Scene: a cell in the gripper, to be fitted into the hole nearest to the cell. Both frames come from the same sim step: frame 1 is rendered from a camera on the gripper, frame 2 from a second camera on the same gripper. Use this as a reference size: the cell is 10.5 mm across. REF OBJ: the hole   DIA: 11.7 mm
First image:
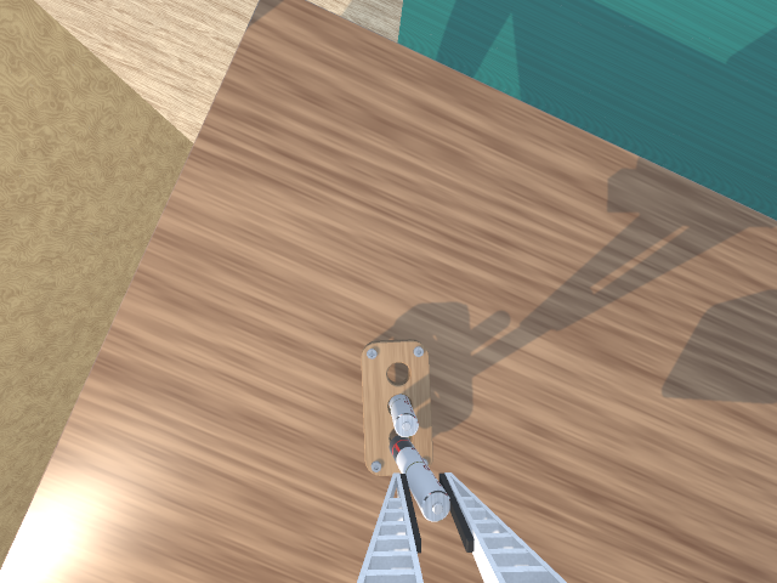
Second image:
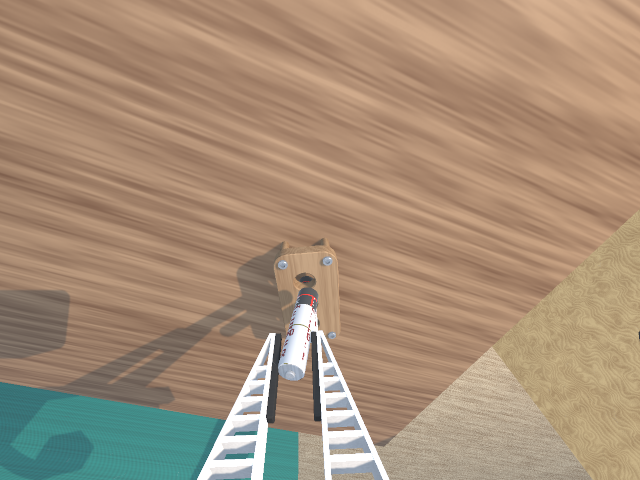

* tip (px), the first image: [399, 445]
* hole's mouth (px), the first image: [401, 438]
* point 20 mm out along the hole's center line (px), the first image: [406, 459]
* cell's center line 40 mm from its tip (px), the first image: [432, 499]
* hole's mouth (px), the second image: [304, 282]
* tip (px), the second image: [308, 294]
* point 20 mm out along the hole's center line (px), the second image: [304, 308]
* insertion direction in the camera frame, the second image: [-0.02, -0.49, 0.87]
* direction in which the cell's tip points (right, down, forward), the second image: [0.15, -0.49, 0.86]
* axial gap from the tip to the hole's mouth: 9.4 mm
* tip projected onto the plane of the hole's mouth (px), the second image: [308, 283]
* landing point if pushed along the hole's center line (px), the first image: [397, 436]
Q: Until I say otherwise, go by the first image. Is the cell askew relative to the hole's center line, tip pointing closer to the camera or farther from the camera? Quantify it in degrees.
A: closer, 3°
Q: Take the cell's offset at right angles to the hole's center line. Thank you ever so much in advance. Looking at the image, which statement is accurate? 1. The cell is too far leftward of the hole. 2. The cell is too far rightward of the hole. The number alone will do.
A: 1
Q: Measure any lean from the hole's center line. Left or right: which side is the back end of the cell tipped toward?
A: Right
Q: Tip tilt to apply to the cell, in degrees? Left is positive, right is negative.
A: -10°
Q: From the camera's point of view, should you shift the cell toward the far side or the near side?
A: The far side
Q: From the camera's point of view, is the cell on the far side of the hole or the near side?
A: The near side
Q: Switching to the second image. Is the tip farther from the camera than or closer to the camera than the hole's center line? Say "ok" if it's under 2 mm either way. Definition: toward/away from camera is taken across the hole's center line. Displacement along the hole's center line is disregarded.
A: ok
